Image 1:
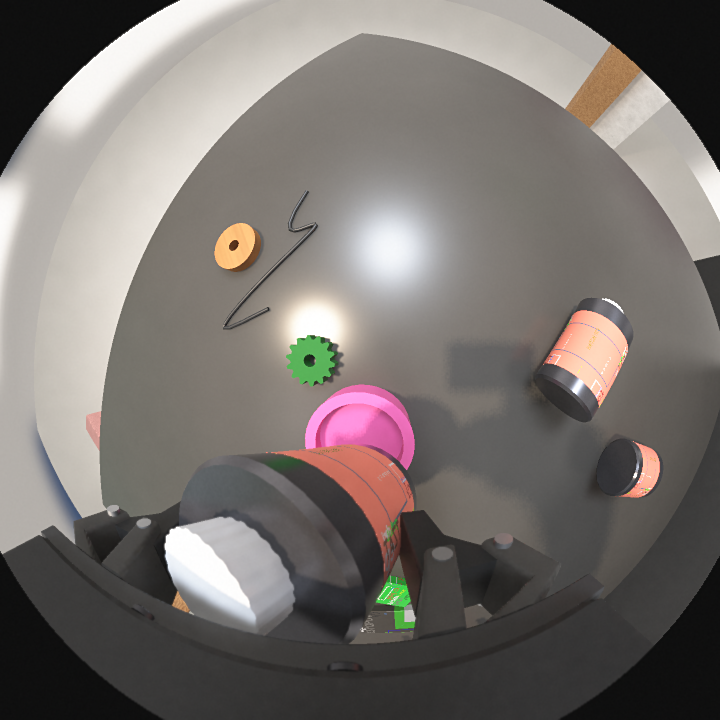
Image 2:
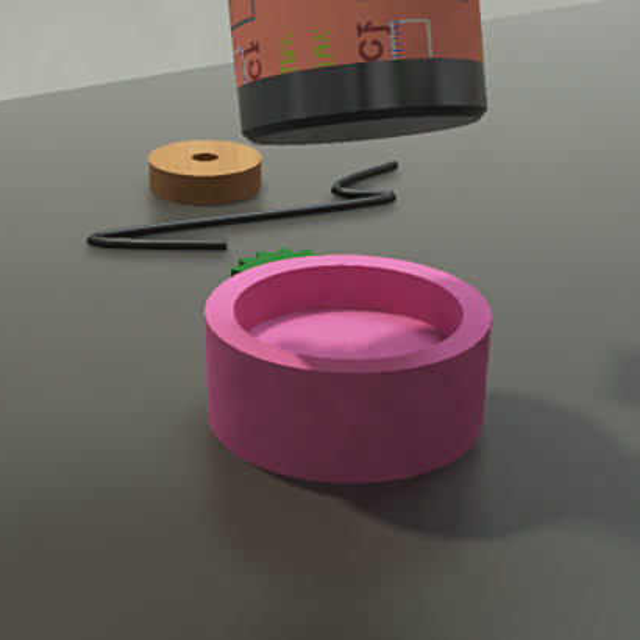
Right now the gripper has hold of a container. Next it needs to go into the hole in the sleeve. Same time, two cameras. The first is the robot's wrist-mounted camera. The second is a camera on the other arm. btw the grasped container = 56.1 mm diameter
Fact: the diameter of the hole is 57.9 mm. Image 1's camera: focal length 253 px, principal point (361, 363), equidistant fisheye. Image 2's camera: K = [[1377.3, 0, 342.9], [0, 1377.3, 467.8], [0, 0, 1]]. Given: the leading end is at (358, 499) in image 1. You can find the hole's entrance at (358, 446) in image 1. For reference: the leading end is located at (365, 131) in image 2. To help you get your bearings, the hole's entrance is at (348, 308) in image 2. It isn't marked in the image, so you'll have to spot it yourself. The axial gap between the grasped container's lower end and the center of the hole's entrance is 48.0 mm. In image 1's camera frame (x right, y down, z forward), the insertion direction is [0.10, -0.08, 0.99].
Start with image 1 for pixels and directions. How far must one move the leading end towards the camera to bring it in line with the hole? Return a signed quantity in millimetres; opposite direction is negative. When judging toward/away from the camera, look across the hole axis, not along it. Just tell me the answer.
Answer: 6.5

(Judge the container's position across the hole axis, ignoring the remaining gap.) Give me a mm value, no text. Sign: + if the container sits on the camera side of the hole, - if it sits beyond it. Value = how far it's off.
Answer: -6.5

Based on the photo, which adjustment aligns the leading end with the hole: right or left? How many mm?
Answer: 7.0 mm left

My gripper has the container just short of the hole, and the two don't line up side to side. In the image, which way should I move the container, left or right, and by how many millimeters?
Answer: Left, 7.0 mm

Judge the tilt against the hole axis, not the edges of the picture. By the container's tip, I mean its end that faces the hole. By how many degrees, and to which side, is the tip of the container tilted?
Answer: 17° to the right

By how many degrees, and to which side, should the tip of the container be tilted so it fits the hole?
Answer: 17° to the left

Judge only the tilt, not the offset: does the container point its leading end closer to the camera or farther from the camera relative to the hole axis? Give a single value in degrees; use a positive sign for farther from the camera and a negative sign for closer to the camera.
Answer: 15

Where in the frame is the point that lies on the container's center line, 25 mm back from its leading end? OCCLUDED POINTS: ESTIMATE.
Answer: (337, 514)

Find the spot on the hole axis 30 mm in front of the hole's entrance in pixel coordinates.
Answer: (352, 467)

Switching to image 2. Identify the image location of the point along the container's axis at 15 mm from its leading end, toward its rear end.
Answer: (359, 63)

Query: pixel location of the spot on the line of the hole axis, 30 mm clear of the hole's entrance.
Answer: (351, 193)

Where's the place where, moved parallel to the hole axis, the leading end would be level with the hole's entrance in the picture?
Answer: (359, 324)

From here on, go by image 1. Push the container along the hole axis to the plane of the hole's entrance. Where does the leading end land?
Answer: (367, 457)
